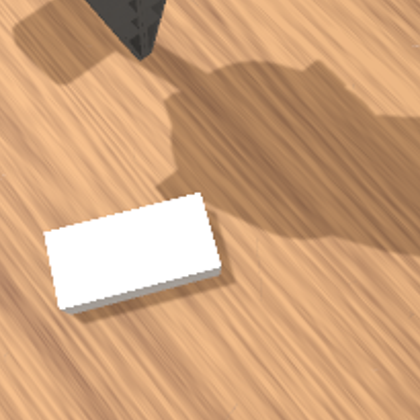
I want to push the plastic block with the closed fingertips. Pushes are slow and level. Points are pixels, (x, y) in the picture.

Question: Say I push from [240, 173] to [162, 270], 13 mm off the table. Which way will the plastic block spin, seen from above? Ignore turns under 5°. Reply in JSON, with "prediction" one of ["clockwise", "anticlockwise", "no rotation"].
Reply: {"prediction": "clockwise"}

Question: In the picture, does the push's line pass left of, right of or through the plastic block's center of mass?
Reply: Right of it

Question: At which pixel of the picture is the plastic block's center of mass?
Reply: [134, 254]

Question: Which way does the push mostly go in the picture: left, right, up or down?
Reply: down
